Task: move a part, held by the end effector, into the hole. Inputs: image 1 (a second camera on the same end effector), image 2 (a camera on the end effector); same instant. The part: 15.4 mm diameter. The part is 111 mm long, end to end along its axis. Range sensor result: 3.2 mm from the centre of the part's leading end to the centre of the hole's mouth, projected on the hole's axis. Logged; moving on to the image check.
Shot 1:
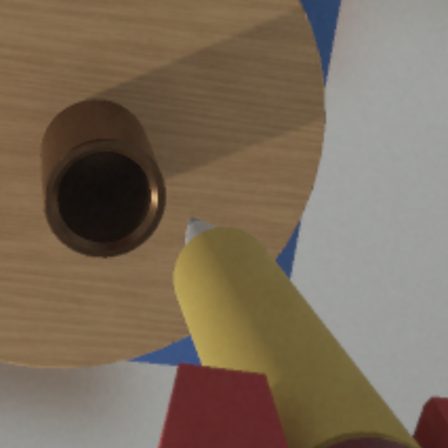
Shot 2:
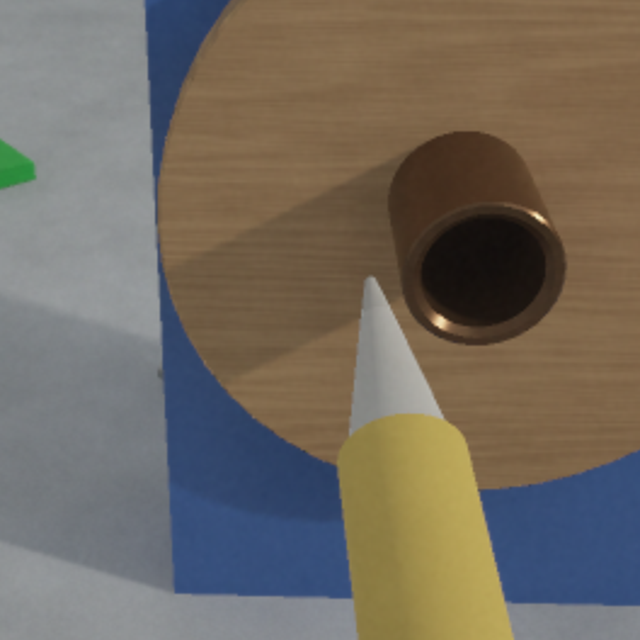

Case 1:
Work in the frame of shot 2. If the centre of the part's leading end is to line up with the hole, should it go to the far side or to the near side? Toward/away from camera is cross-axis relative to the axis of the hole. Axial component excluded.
far side

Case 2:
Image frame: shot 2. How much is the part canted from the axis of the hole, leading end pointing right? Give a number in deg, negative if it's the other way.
-0.9

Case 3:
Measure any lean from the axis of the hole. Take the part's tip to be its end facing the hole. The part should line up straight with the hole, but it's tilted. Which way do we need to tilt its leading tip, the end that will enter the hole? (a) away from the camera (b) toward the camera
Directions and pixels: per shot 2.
a

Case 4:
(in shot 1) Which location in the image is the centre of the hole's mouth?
(104, 199)

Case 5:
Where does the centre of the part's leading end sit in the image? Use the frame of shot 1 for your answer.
(192, 221)

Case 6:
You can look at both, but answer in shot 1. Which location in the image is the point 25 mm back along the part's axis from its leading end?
(214, 260)

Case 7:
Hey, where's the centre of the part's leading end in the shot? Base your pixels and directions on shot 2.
(370, 280)

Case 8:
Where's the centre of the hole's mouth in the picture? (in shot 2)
(483, 277)

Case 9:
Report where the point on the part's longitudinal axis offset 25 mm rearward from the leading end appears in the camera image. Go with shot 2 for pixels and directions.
(392, 404)

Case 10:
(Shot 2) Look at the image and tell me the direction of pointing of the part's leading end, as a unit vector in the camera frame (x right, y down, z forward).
[-0.02, -0.67, 0.75]

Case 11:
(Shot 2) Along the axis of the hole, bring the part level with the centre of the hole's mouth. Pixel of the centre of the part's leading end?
(369, 270)

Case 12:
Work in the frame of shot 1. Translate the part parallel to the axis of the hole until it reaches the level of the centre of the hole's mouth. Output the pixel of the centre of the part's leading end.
(189, 214)
